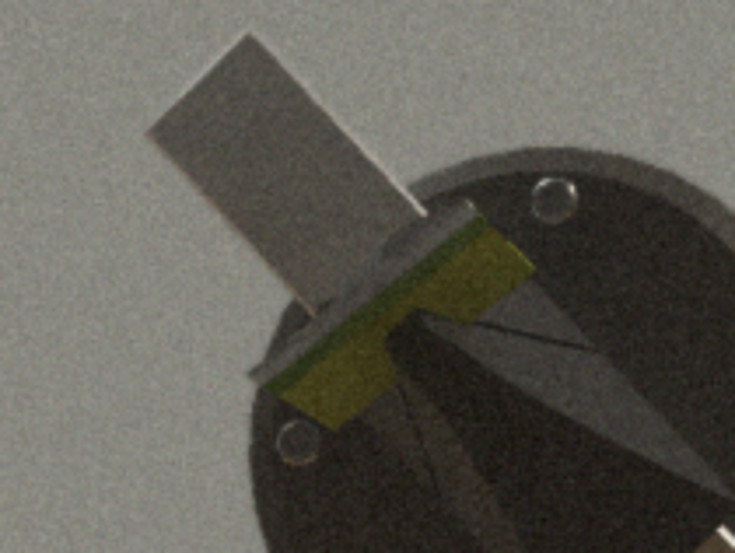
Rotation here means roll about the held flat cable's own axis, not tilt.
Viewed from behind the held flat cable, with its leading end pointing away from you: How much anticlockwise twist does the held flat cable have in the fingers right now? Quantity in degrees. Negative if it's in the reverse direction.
+6
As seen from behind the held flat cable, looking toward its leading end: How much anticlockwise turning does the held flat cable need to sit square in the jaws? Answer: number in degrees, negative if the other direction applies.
-6
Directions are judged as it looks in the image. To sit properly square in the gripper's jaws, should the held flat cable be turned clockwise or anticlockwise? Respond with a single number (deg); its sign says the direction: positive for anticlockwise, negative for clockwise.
+6
